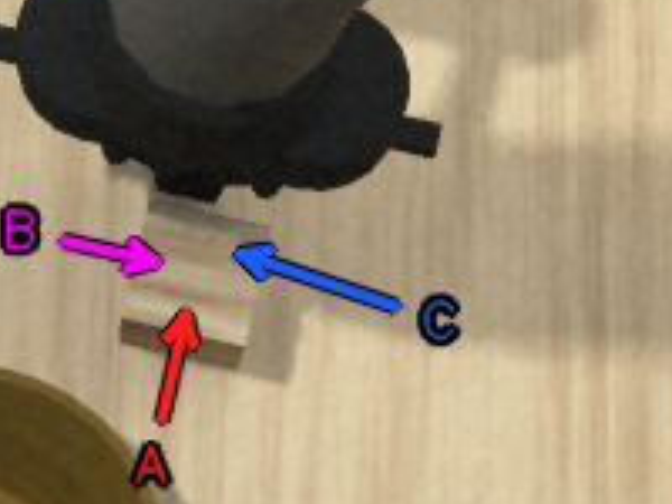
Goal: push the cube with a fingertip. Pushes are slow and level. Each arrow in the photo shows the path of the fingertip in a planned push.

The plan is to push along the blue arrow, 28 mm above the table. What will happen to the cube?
It slides, and turns counterclockwise by about 15° (seen from above).
